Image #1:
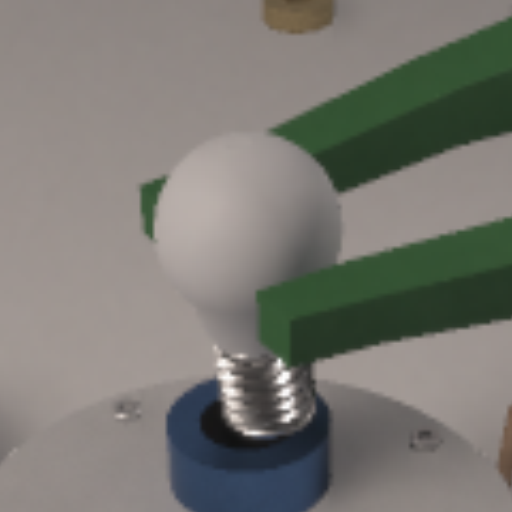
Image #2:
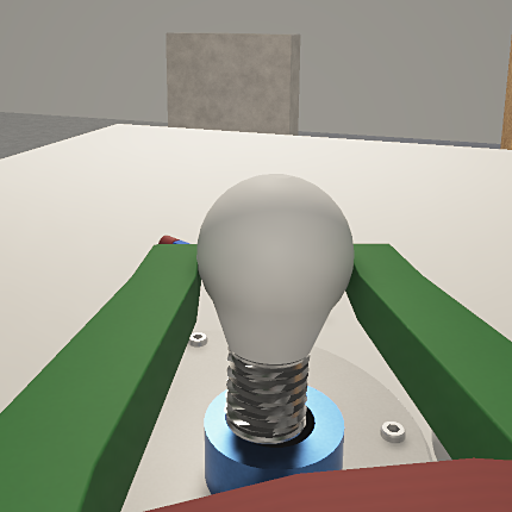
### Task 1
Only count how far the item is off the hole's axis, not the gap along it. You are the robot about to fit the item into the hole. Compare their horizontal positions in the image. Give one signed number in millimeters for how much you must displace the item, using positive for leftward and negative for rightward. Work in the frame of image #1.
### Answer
+3.9 mm
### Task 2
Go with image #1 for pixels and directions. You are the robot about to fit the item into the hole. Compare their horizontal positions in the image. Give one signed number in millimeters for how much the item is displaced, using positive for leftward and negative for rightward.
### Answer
-3.9 mm
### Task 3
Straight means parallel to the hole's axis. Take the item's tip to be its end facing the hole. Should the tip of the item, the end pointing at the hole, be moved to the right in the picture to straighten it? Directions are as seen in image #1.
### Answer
No
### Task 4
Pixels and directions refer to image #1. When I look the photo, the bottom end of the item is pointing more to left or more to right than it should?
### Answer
right
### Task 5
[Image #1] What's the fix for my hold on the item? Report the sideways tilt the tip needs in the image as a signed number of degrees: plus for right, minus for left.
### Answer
-4°
